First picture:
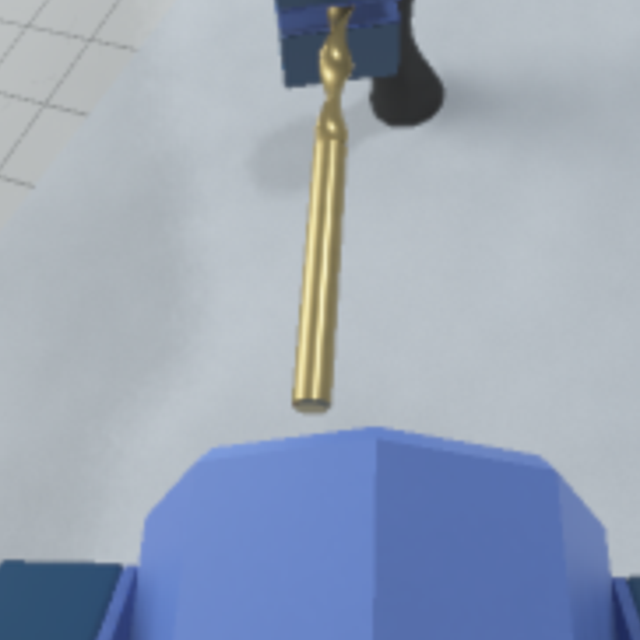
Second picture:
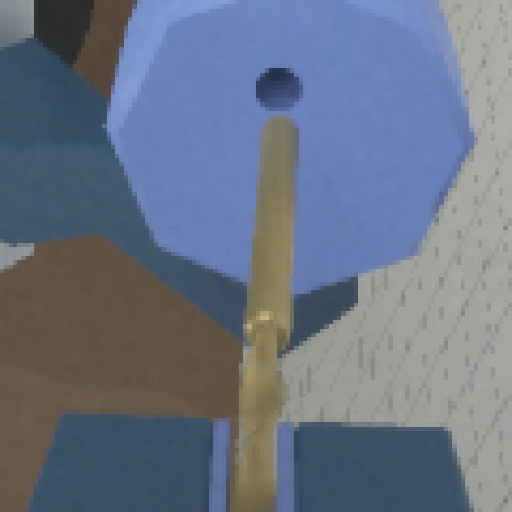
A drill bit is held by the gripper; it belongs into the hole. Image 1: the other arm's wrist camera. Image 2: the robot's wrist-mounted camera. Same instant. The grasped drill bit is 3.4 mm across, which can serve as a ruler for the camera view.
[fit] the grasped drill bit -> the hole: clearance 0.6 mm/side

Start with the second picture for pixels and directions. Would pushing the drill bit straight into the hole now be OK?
Yes. It's lined up and straight, so guide it straight in.
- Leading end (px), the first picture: (311,409)
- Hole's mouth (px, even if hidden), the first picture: (307,497)
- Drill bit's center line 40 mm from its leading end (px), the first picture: (340,16)
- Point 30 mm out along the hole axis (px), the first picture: (325,158)
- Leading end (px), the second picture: (280,130)
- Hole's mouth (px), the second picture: (278,89)
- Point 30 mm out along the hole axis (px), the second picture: (276,321)
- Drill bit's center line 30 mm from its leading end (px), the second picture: (263,399)
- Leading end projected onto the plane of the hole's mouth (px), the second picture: (280,89)
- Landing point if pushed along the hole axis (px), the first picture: (306,498)
